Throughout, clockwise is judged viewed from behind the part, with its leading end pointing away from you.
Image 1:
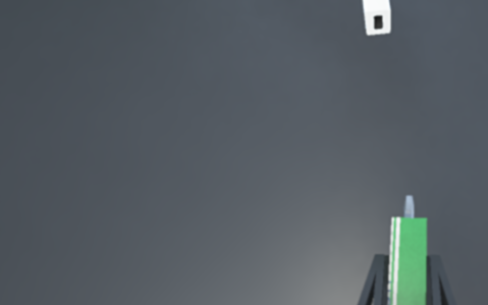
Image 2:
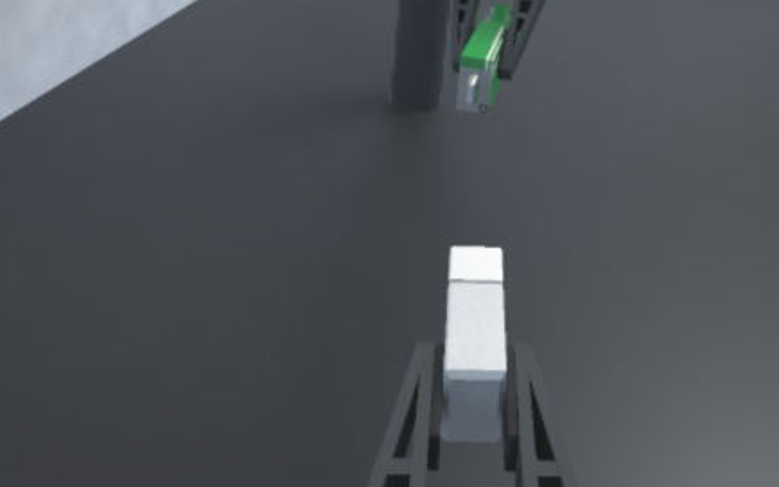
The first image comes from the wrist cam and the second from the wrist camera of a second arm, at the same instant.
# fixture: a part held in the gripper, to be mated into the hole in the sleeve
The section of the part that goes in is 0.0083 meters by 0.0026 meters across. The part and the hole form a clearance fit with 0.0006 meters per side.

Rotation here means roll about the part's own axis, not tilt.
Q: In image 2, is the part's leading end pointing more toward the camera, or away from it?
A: Toward
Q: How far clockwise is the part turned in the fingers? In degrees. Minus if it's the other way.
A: 0
